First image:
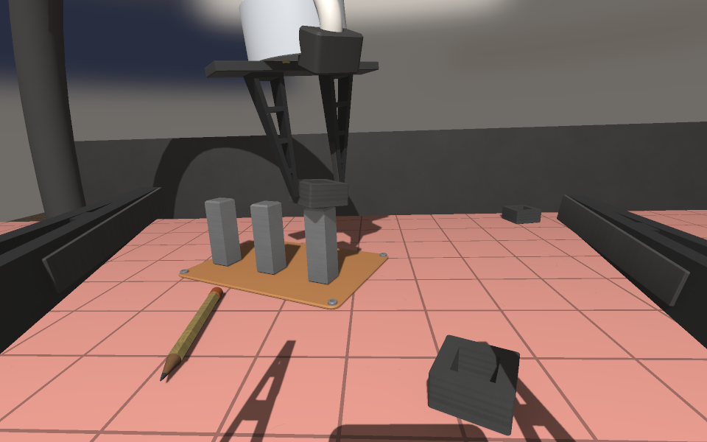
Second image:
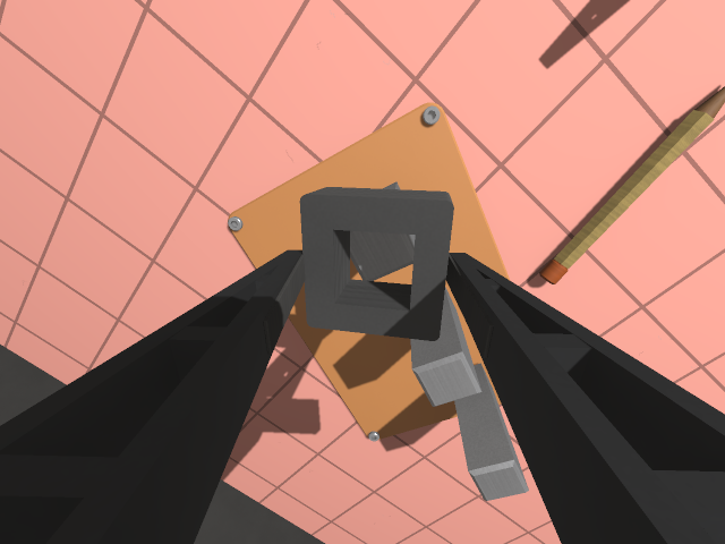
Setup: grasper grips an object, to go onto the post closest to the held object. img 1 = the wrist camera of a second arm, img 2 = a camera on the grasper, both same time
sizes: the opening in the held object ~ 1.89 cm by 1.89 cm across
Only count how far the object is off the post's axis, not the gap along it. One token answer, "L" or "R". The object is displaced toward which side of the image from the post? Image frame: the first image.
L
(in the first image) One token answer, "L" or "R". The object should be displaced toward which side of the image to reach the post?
R
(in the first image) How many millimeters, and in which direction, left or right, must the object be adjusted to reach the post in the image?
1.2 mm, right
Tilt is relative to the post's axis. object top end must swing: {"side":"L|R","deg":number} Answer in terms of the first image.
{"side":"L","deg":5.0}
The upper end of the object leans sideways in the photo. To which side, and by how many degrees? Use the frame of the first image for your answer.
Right, 5.0°
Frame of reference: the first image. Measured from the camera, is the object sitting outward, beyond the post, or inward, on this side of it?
Inward
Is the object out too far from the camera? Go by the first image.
No
